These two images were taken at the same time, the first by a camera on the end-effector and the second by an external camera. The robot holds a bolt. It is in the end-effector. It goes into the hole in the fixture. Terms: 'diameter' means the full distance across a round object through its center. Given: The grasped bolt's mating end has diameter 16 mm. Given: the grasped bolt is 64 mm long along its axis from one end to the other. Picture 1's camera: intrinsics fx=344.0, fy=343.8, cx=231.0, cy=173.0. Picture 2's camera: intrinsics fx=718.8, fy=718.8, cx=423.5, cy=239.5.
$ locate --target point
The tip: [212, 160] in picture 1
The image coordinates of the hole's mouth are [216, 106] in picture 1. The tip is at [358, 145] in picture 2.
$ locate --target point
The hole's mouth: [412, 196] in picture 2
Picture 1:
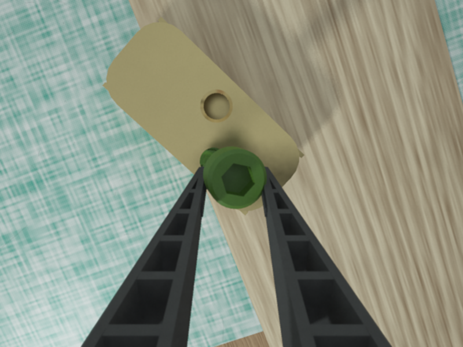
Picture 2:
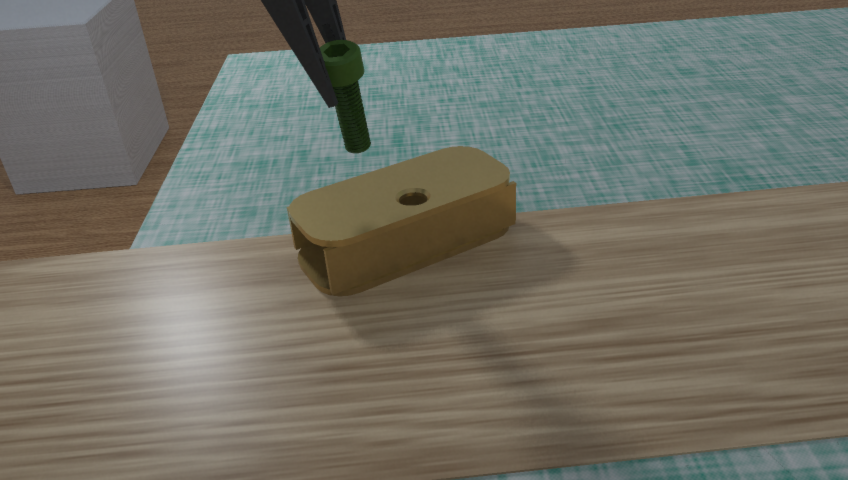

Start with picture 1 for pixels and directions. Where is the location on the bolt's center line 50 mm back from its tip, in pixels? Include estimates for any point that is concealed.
[231, 174]

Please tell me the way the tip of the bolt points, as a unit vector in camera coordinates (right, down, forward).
[-0.21, -0.16, 0.96]

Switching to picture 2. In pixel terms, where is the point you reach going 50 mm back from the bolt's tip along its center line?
[341, 72]

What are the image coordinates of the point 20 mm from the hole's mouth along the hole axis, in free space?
[410, 166]

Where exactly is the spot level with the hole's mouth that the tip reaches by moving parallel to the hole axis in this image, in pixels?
[363, 190]

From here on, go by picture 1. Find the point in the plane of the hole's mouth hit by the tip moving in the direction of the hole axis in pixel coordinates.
[215, 155]

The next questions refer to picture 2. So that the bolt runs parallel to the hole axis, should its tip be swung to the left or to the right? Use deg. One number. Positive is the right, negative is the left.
-4

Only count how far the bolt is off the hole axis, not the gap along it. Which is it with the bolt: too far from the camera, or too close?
Too far from the camera, 12.7 mm.

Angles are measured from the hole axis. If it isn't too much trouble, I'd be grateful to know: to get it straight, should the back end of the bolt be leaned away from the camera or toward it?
Away

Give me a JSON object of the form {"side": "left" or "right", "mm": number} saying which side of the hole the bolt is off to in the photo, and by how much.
{"side": "left", "mm": 29.4}

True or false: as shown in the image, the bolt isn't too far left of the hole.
False

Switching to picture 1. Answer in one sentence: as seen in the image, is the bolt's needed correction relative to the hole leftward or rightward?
Its needed correction is rightward.

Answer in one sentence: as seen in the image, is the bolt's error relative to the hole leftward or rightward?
Its error is leftward.

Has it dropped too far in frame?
Yes

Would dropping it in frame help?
No
